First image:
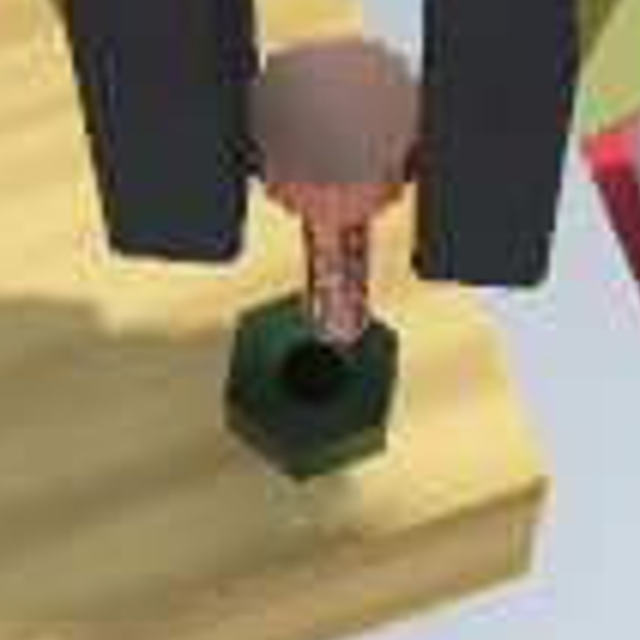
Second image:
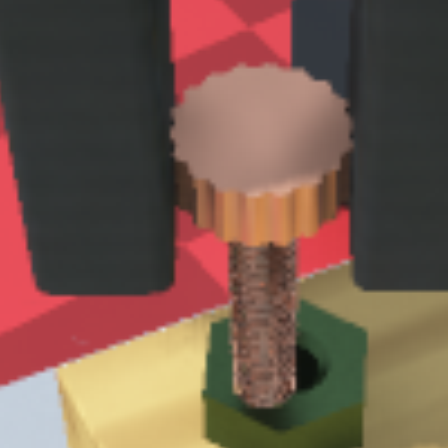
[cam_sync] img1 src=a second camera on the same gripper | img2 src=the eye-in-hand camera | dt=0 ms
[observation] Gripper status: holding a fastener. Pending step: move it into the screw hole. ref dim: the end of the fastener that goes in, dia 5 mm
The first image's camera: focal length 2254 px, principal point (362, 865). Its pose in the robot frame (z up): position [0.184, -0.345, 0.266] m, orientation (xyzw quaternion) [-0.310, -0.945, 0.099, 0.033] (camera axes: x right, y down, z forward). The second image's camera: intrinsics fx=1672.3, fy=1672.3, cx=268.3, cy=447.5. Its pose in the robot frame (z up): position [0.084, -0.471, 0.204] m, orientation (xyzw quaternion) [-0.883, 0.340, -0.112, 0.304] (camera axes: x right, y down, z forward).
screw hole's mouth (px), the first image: (311, 366)
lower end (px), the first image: (337, 315)
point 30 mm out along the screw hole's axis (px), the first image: (302, 169)
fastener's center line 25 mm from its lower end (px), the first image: (335, 128)
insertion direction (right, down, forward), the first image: [0.00, 0.21, 0.98]
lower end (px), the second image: (264, 384)
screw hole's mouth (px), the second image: (285, 361)
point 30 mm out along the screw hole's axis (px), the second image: (285, 60)
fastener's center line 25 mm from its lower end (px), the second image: (261, 153)
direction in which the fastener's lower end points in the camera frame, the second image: [0.00, 0.57, 0.82]
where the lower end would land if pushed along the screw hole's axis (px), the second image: (264, 397)
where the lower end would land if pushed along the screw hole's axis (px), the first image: (338, 324)
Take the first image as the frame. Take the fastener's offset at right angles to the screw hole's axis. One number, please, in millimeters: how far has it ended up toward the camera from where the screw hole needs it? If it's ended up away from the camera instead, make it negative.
-3.5 mm
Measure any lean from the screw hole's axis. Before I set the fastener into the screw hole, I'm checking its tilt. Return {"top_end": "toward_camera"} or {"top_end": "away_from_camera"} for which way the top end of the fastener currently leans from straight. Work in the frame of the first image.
{"top_end": "away_from_camera"}
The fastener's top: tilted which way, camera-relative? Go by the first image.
Away from the camera.
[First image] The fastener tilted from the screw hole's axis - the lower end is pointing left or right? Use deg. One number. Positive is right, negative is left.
0
